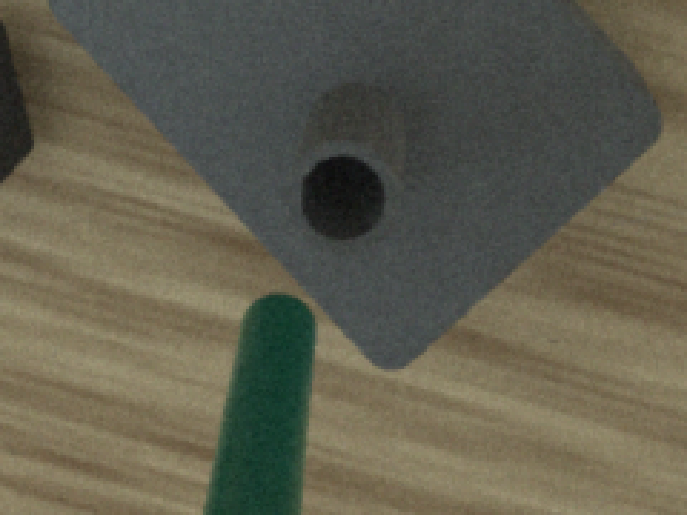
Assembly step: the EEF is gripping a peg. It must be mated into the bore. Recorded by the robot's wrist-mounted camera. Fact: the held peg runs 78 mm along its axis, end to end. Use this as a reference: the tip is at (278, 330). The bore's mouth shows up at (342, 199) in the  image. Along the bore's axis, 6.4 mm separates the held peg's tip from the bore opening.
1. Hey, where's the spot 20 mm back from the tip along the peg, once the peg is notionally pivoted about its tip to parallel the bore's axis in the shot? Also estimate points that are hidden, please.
(254, 423)
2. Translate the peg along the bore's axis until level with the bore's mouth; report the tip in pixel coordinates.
(284, 305)
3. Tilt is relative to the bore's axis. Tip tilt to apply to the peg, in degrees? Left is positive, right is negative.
-3°
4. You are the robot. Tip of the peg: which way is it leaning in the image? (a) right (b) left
b
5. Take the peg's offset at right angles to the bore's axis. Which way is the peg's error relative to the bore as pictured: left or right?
Left
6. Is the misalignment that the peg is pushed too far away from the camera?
Yes
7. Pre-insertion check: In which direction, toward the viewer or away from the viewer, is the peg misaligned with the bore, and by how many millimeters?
Away from the viewer, 13.3 mm
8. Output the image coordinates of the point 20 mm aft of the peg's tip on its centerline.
(264, 427)
